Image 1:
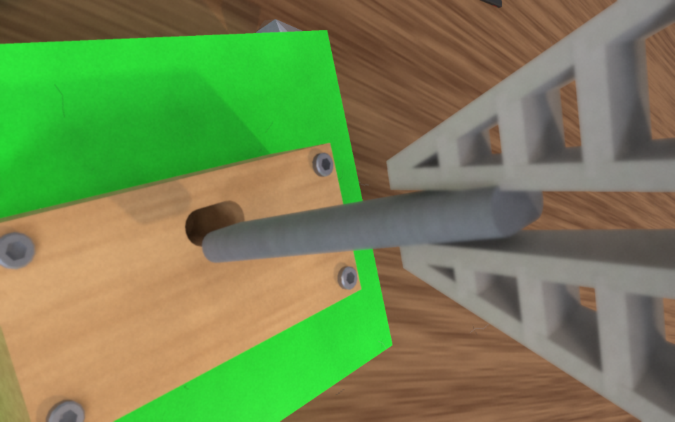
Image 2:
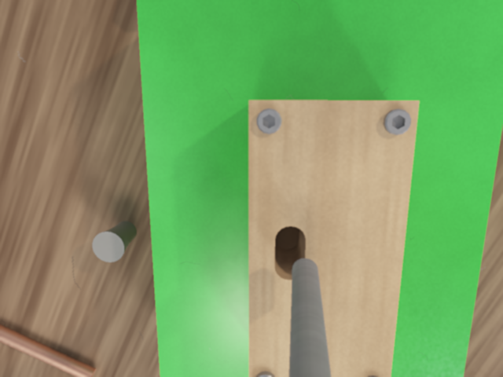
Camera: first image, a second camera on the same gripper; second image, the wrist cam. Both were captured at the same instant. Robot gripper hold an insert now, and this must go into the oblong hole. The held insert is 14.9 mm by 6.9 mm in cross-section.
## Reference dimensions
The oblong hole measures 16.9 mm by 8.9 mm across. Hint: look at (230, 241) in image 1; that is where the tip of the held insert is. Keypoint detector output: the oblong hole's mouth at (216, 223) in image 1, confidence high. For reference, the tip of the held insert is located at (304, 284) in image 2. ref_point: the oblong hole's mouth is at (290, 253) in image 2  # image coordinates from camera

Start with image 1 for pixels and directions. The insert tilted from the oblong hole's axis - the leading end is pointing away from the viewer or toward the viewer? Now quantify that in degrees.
1 degree away
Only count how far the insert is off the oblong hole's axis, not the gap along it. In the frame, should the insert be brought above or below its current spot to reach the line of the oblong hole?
Above
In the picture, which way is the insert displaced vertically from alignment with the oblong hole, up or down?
Down
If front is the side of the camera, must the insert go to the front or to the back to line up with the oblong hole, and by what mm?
To the back, 3 mm.
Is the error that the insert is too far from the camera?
No
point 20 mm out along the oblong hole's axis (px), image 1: (268, 219)
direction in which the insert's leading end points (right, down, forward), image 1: [-0.70, 0.11, 0.71]
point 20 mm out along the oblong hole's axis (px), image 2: (294, 286)
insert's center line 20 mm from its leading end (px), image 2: (306, 328)
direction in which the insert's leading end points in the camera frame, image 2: [0.12, -0.23, 0.97]
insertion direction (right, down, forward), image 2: [0.05, -0.23, 0.97]
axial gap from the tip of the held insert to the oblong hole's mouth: 10 mm
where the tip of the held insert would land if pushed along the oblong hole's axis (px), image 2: (301, 267)
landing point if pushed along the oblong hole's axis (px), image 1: (205, 242)
